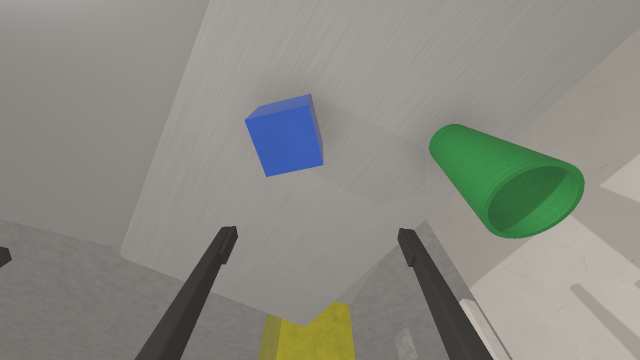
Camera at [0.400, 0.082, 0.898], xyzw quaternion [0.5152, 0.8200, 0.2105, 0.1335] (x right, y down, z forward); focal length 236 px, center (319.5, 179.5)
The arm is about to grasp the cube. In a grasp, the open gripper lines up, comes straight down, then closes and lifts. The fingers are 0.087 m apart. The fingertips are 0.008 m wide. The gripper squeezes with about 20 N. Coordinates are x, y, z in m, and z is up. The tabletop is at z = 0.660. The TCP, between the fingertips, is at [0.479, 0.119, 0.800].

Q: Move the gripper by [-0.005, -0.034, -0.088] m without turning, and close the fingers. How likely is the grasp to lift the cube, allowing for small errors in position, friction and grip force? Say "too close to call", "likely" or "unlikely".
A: too close to call
